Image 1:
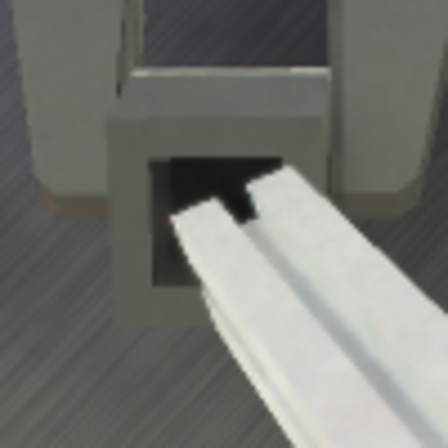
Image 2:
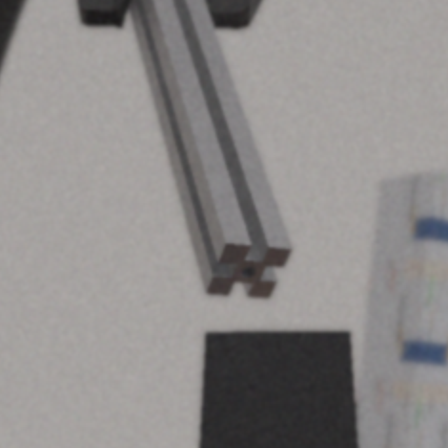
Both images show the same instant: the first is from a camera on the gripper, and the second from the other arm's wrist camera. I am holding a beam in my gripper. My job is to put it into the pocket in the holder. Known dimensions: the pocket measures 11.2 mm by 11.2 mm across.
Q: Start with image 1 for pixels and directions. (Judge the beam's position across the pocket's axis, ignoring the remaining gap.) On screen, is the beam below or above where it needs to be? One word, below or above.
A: above
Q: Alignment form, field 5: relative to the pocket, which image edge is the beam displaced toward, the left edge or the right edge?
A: Right edge
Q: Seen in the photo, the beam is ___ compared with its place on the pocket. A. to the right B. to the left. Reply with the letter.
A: A
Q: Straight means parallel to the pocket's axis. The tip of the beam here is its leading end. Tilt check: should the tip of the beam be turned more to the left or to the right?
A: right
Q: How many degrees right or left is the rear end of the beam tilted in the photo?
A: 14° right.
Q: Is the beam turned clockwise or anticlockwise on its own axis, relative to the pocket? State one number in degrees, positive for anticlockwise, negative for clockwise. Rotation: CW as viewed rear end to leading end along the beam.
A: 20
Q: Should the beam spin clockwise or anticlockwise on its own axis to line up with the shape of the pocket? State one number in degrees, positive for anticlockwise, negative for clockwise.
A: -20
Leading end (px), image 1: (254, 249)
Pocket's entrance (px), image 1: (217, 222)
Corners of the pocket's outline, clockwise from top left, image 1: (148, 158), (282, 157), (285, 286), (153, 287)
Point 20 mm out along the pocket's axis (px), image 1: (200, 283)
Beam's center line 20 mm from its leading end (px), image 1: (307, 313)
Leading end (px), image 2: (248, 272)
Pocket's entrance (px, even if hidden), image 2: (278, 376)
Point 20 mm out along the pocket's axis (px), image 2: (277, 266)
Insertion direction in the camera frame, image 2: [-0.01, 0.78, -0.62]
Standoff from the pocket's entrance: 17 mm
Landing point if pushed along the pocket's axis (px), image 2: (247, 367)
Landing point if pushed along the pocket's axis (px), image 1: (264, 200)
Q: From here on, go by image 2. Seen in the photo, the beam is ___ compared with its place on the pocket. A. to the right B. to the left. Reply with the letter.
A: B
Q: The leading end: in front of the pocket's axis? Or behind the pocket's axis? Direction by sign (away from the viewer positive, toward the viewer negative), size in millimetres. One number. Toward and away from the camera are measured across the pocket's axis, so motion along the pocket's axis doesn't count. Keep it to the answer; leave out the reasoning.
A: -2
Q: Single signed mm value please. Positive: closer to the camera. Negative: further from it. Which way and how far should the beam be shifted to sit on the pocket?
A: -2
